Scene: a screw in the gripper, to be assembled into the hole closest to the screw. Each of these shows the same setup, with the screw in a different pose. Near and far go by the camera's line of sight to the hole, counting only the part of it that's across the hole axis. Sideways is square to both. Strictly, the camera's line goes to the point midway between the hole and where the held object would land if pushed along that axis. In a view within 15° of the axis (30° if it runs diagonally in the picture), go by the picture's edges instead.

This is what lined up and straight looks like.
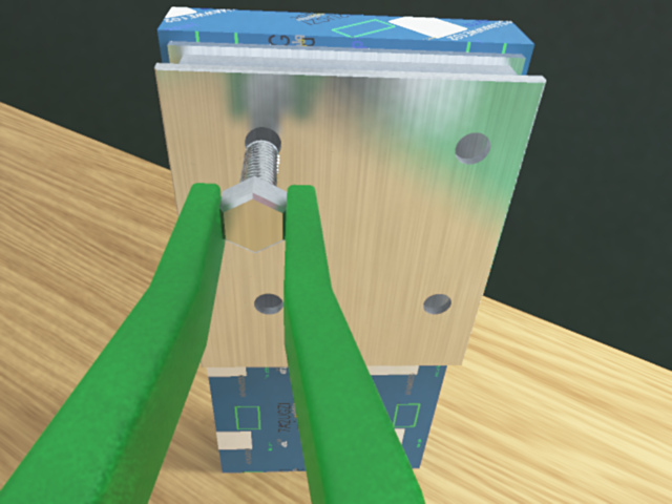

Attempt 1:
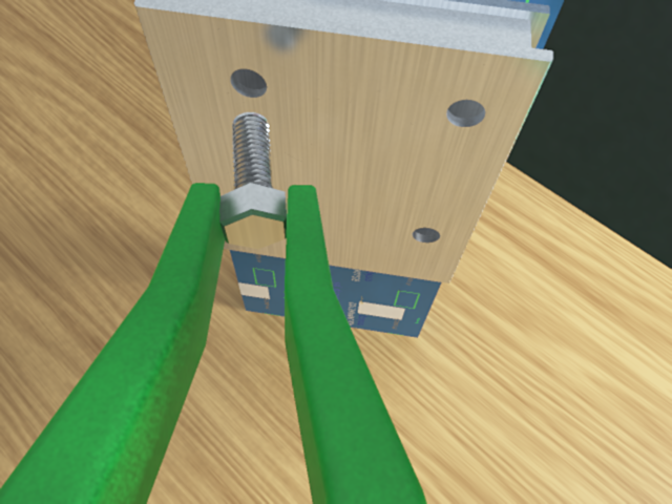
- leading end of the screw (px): [250, 124]
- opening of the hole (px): [248, 83]
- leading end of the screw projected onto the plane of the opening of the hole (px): [265, 78]
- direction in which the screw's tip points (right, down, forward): [-0.12, -0.86, 0.50]
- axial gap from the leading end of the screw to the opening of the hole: 14.3 mm

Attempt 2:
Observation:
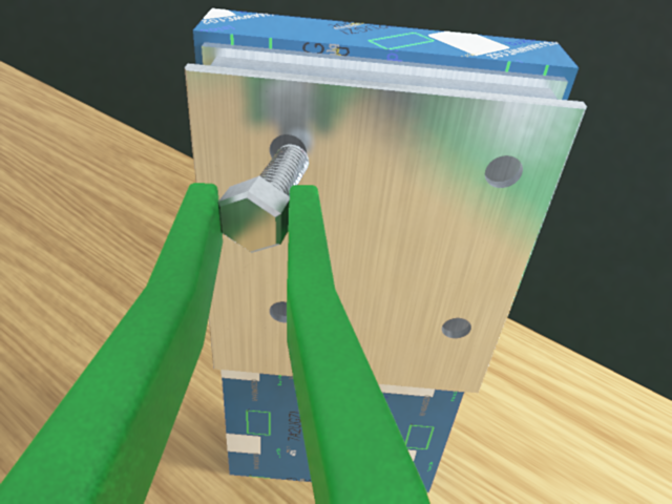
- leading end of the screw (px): [292, 159]
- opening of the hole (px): [287, 151]
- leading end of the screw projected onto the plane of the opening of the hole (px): [294, 152]
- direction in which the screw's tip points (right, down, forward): [0.24, -0.57, 0.78]
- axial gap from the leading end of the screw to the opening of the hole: 3.2 mm

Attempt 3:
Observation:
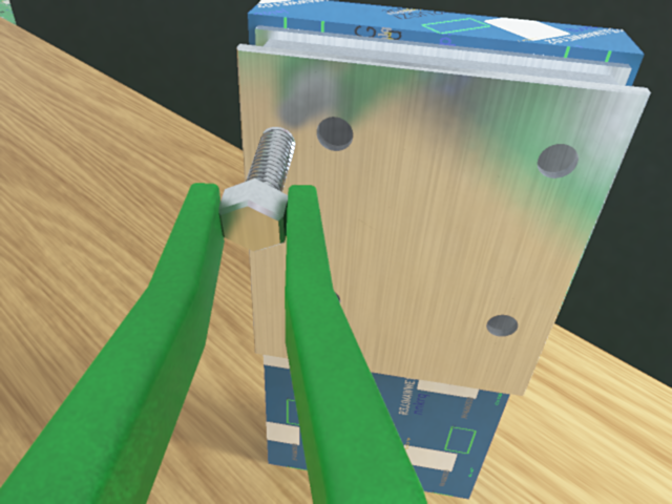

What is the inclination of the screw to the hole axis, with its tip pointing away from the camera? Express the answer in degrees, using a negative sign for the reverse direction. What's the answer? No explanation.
-9
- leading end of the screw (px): [278, 140]
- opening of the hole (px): [334, 134]
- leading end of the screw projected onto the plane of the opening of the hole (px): [285, 126]
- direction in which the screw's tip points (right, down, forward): [0.11, -0.74, 0.66]
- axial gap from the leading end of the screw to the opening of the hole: 7.3 mm

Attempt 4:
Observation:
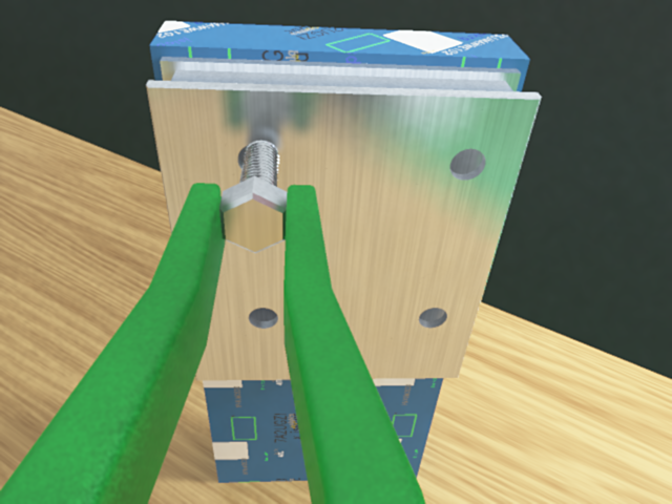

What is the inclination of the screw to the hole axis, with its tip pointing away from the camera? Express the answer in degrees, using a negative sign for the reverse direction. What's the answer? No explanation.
0
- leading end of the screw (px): [261, 155]
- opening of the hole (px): [256, 160]
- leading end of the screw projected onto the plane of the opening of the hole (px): [262, 150]
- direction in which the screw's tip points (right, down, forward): [-0.06, -0.62, 0.78]
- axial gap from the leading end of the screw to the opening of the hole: 2.2 mm

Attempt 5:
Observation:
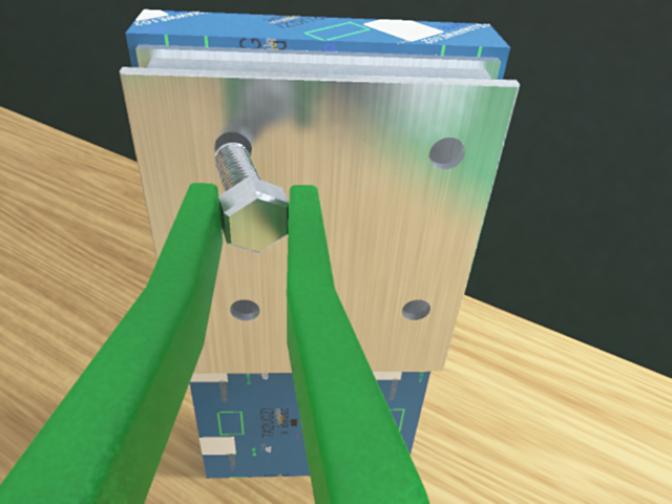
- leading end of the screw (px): [231, 157]
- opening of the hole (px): [233, 149]
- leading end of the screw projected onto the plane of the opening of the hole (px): [233, 149]
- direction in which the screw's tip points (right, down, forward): [-0.34, -0.58, 0.74]
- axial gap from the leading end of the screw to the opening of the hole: 4.1 mm

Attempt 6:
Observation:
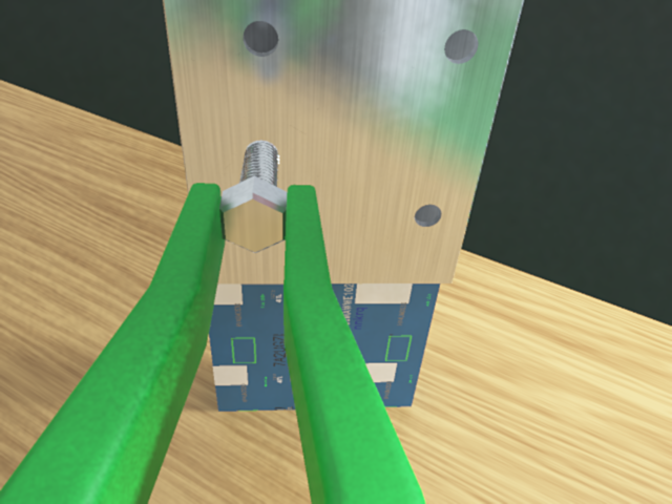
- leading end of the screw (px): [261, 155]
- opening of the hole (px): [260, 39]
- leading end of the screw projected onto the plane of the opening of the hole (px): [265, 106]
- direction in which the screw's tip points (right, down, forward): [-0.06, -0.62, 0.78]
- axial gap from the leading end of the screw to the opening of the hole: 26.4 mm

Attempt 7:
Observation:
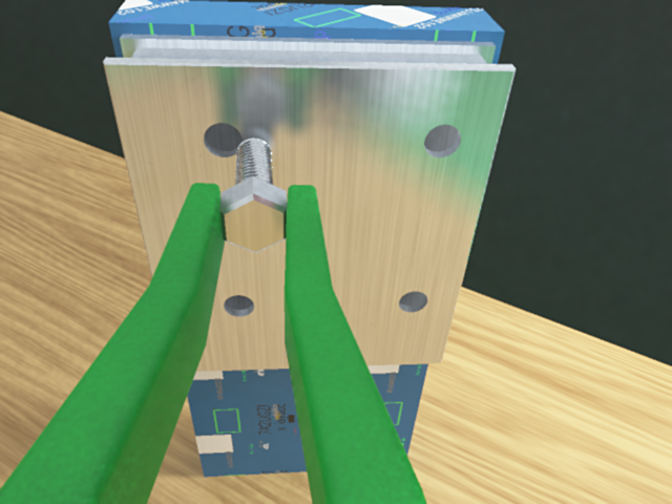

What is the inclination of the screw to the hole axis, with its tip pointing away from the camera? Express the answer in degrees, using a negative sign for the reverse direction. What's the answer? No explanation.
0
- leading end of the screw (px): [254, 152]
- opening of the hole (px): [223, 140]
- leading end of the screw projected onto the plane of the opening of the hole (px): [254, 149]
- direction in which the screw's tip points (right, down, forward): [-0.12, -0.64, 0.76]
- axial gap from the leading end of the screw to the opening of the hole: 1.5 mm
